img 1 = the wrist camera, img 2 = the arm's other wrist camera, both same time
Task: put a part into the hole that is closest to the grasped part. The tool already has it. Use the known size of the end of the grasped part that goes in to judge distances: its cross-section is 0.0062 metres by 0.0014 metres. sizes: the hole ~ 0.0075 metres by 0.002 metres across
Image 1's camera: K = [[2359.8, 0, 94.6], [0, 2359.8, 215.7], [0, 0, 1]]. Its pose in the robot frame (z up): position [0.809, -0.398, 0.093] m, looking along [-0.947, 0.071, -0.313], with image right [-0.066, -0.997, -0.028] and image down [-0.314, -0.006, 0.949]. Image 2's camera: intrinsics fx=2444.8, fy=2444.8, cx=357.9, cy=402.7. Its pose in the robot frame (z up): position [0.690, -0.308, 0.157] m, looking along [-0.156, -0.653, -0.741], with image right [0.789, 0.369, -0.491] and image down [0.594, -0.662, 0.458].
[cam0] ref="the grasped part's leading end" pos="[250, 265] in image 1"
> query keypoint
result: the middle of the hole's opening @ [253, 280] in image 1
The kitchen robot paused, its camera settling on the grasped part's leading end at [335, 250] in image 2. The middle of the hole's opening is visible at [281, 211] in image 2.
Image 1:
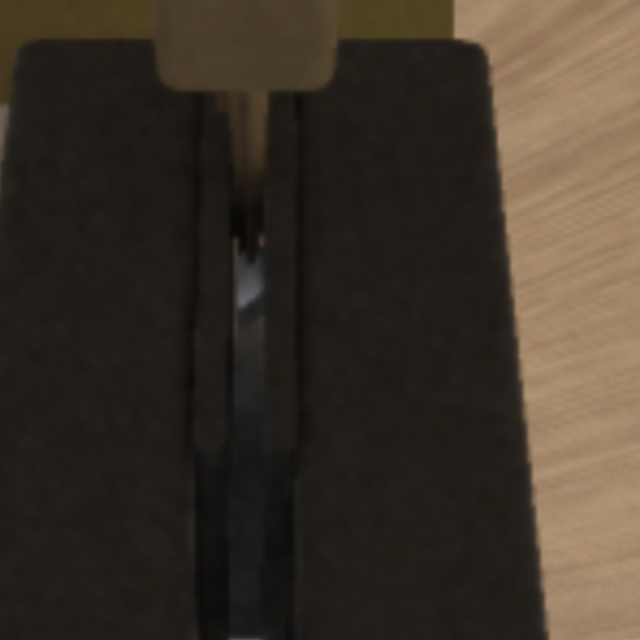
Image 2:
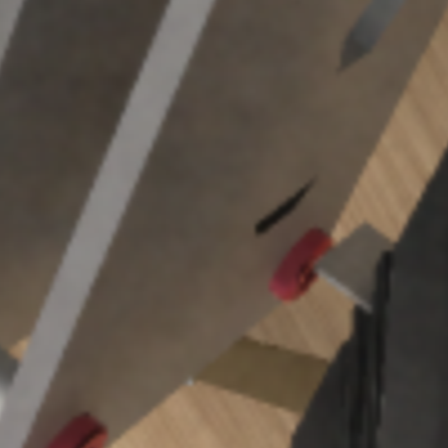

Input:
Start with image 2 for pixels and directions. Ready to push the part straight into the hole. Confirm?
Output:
Yes. It's lined up and straight, so slide it straight in.
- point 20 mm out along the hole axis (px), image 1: [252, 183]
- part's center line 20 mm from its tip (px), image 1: [248, 163]
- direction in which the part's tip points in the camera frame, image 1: [0.07, 0.31, 0.95]
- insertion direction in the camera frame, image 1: [0.07, 0.31, 0.95]
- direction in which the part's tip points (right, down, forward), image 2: [-0.79, -0.59, 0.16]
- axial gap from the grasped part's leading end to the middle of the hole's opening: 4 mm
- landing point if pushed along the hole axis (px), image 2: [281, 210]
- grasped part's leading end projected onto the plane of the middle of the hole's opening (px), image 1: [250, 283]
